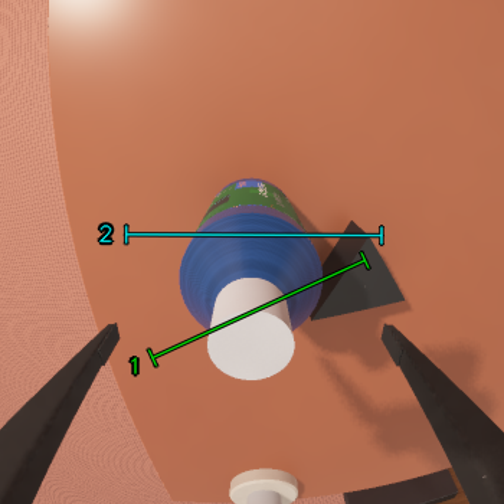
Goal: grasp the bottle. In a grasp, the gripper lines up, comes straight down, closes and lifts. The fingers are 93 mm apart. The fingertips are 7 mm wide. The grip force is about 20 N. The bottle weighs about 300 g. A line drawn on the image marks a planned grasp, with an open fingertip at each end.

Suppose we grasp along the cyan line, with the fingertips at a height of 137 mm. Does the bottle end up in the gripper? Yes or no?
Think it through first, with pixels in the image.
Open fingertips: (126, 234) and (381, 235)
Way in: clear.
Between the pads: nothing. They close 13 mm to the side of it.
Answer: No
